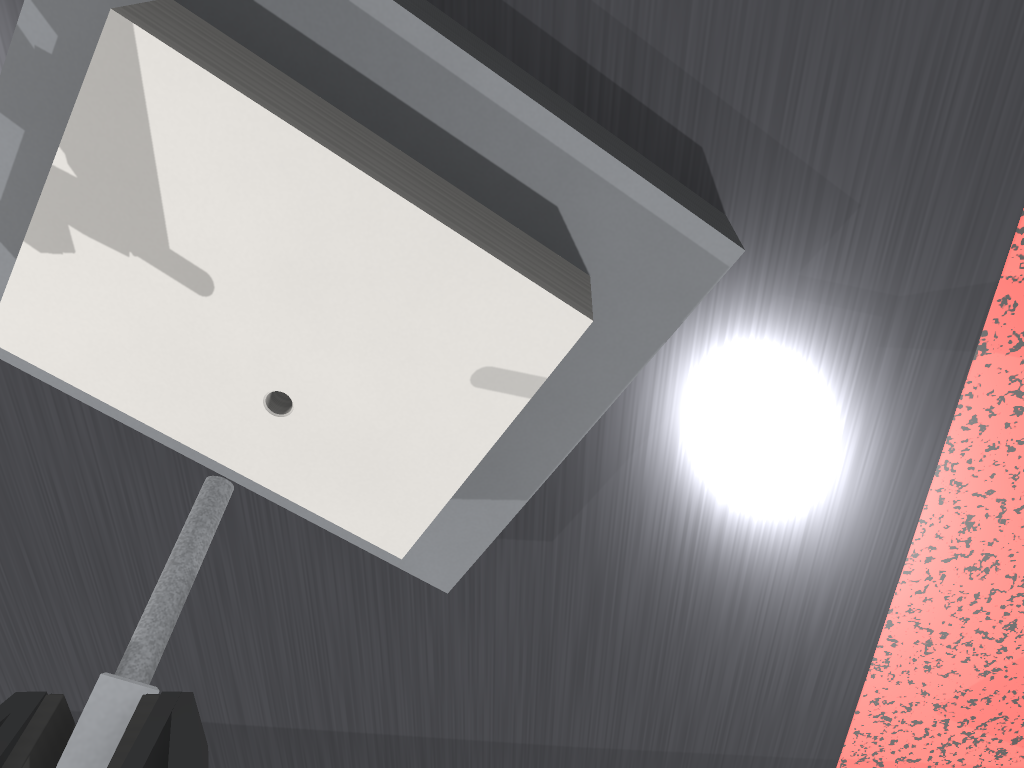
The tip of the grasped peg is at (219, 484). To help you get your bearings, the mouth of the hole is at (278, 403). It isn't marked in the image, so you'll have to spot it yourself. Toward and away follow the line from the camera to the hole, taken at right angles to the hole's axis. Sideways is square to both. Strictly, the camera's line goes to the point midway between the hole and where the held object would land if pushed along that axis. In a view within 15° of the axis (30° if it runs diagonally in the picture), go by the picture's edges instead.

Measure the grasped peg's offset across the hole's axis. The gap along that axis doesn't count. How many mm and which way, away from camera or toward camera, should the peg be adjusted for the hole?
4 mm away from the camera.
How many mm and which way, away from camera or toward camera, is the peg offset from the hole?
4 mm toward the camera.
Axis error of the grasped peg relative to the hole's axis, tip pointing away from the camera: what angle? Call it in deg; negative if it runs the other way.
-18
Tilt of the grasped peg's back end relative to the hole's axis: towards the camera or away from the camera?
Away
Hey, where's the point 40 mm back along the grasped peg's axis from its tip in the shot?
(102, 746)
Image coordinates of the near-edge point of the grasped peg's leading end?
(224, 478)
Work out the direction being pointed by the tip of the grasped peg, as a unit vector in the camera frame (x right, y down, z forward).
[0.13, -0.74, 0.66]
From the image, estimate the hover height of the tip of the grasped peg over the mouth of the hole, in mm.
31 mm
